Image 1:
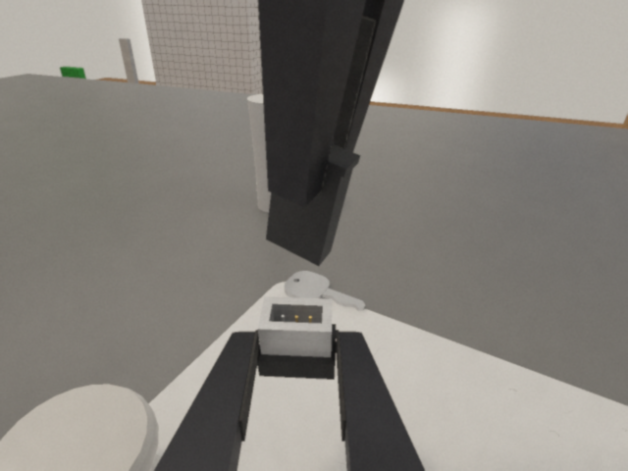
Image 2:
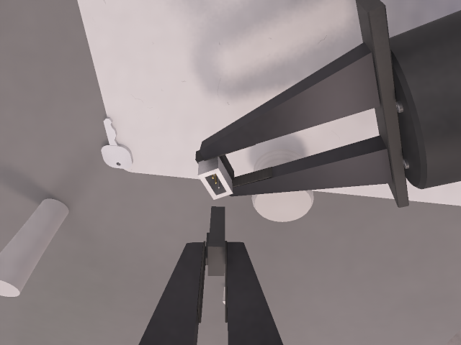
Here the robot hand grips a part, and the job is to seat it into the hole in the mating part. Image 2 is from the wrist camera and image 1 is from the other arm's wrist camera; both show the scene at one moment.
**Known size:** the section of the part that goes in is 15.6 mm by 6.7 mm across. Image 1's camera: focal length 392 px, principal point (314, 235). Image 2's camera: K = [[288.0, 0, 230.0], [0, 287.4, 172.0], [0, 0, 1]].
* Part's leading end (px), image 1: (298, 246)
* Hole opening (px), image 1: (296, 313)
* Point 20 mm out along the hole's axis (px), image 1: (293, 265)
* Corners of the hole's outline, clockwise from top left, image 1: (272, 303), (322, 305), (322, 323), (268, 321)
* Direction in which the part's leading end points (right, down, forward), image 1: [-0.16, 0.74, 0.65]
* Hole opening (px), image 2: (215, 184)
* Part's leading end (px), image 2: (217, 218)
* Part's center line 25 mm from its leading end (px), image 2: (216, 255)
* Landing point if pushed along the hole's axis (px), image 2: (217, 182)
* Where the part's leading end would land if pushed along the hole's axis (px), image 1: (301, 317)
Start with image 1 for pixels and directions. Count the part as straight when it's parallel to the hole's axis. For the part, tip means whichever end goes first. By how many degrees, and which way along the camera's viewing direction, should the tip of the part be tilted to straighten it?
3.4° toward the camera
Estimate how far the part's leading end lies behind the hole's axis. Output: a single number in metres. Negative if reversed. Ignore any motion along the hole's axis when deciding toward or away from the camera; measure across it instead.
-0.0017
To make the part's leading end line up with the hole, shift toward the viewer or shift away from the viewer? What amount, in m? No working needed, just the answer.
Away, 0.0017 m
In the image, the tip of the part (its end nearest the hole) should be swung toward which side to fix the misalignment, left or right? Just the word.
right
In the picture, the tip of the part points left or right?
left
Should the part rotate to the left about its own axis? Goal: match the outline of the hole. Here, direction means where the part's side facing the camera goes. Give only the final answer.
No
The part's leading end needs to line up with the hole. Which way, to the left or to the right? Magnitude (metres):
Left, 0.0015 m
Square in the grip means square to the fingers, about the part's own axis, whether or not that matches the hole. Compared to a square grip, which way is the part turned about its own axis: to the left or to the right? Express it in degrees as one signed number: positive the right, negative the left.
-2.4
